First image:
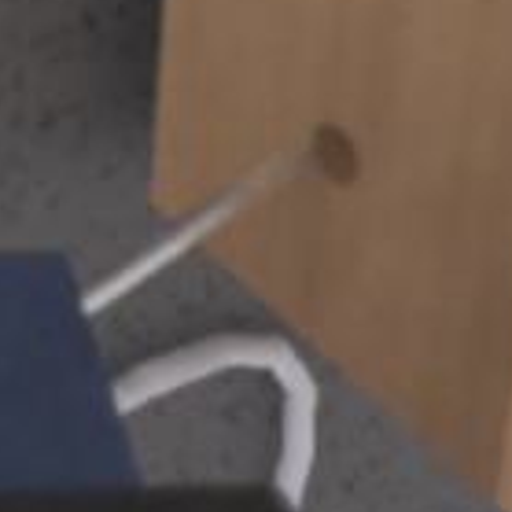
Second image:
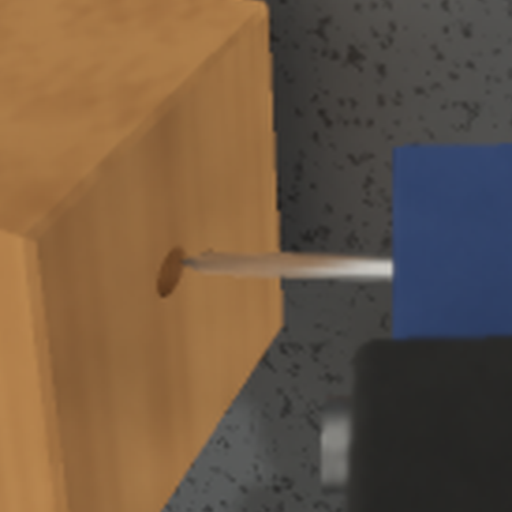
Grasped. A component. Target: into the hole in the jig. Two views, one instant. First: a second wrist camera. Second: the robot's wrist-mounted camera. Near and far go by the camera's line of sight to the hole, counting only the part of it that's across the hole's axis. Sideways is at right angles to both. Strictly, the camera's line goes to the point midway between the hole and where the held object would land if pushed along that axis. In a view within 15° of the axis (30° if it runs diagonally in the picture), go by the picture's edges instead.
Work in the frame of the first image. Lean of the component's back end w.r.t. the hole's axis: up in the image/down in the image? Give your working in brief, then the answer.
Tip at [317, 141]
20 mm back along its center line: [134, 265]
If it were straight, that would be at [128, 203]
The difference has a component of 61.2 px down in the image
At about 13.62 px/mm, that's 61.2 / 13.62 = 4.5 mm
Its back end leans asin(4.5 / 20) = 13° that way, so its tip points up in the image
Final answer: down

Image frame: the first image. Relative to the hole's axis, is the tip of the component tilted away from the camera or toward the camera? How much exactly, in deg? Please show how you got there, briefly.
If it were straight, the component would be seen about 51° from end-on
It's seen about 63° from end-on
Its back end leans 63 - 51 = 12° away from the camera, so its tip points toward the camera
Final answer: 12 degrees toward

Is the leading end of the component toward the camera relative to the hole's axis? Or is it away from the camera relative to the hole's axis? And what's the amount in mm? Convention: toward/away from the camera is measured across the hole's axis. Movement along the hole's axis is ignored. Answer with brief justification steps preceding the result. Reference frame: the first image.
The first image: tip at [317, 141], hole at [334, 154]
The second image: tip at [182, 262], hole at [171, 271]
Let g be the gap along the axis, d the offset away from the first image's camera, and s the offset downward in the first image
s ≈ -1.4 mm
In the first image it looks 0.9 mm out along the axis: 0.77 g + 0.64 d = 0.9
In the second image it looks -1.2 mm across the axis (down is positive): -1.0 d + 0.02 s = -1.2
Solving: g = 0.2 mm, d = 1.2 mm
Final answer: 1.2 mm away

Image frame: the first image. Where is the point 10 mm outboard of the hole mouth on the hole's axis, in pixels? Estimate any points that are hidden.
[243, 184]

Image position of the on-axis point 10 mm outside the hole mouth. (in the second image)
[249, 298]

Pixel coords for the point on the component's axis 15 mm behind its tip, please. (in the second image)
[292, 265]

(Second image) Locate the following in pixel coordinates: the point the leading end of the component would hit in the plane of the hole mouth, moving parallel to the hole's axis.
[181, 261]

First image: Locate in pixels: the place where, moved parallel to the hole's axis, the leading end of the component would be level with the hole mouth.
[319, 140]

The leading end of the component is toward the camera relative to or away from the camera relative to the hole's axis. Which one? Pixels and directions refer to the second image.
away

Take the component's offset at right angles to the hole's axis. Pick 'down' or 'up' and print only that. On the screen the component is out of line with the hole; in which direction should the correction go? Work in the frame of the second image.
down

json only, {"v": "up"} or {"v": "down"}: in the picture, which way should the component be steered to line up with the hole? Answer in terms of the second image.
{"v": "down"}
